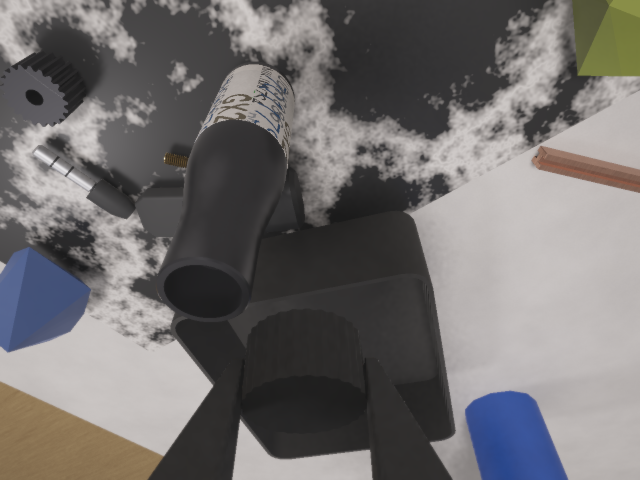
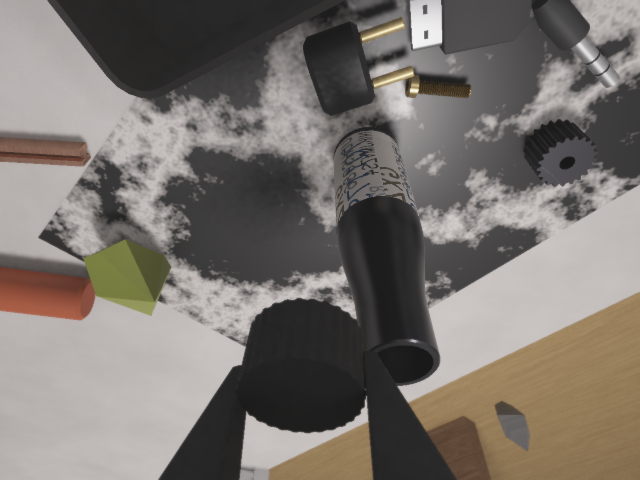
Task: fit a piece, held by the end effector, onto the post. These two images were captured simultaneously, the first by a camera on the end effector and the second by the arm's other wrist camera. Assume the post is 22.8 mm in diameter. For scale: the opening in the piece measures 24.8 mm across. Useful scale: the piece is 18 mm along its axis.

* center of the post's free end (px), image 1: (203, 293)
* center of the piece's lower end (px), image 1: (304, 343)
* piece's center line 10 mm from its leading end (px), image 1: (304, 377)
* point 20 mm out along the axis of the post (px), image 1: (183, 365)
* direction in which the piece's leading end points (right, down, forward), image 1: [-0.04, -0.69, 0.72]
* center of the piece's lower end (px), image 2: (306, 338)
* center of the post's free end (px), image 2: (400, 365)
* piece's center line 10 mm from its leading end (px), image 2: (303, 371)
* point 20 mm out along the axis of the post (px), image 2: (411, 434)
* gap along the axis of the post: 1.2 mm
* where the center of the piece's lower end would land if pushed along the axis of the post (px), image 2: (306, 335)
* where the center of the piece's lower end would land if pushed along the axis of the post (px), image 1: (304, 339)

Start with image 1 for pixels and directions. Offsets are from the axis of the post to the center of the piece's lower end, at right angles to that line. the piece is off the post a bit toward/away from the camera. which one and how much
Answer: away, 13.3 mm

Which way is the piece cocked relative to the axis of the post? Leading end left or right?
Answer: left

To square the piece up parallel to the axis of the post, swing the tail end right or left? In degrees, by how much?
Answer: 3 degrees left

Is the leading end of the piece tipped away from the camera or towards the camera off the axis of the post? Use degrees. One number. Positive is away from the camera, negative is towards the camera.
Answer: -3

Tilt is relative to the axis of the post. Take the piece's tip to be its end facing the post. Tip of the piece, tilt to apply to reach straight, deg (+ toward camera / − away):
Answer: -3°

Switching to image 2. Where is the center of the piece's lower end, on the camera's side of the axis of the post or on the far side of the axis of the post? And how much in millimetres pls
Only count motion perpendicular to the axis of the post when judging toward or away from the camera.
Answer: 16.2 mm to the camera's side
